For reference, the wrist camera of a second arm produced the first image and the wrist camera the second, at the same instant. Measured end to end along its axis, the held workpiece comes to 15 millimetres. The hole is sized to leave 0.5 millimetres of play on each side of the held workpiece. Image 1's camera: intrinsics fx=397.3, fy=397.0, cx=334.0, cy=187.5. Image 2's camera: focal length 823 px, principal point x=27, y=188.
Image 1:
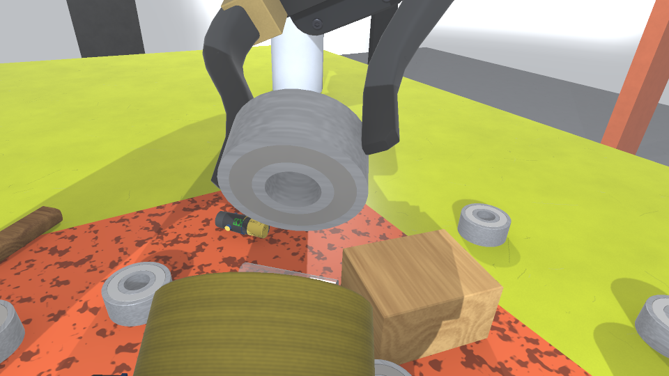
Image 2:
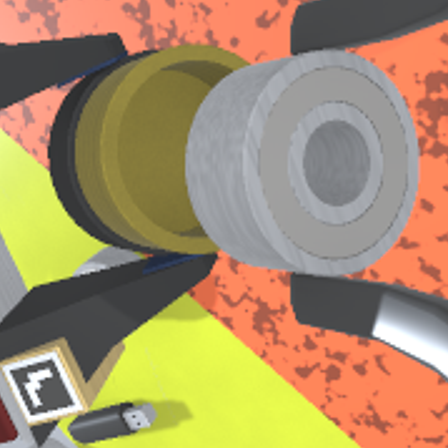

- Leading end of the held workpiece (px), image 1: x=293, y=190
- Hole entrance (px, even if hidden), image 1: x=266, y=308
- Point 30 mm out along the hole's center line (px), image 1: x=280, y=179
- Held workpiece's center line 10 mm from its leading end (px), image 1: x=298, y=157
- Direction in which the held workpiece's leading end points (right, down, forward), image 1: [-0.07, 0.78, -0.62]
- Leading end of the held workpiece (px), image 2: x=271, y=165
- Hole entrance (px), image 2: x=199, y=148
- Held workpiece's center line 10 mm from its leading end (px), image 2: x=314, y=164
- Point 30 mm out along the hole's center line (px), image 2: x=286, y=141
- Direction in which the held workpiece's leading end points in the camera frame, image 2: [-0.38, 0.00, 0.92]
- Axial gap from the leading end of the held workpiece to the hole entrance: 26 mm
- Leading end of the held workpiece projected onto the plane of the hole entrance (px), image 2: x=199, y=168
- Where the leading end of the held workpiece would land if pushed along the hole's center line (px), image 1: x=283, y=305
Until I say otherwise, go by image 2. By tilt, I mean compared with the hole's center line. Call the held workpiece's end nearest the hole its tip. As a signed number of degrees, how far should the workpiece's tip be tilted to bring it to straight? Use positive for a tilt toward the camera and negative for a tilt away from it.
-7°
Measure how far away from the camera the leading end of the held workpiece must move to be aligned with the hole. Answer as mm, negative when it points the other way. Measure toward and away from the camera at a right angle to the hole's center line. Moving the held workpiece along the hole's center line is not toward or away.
0
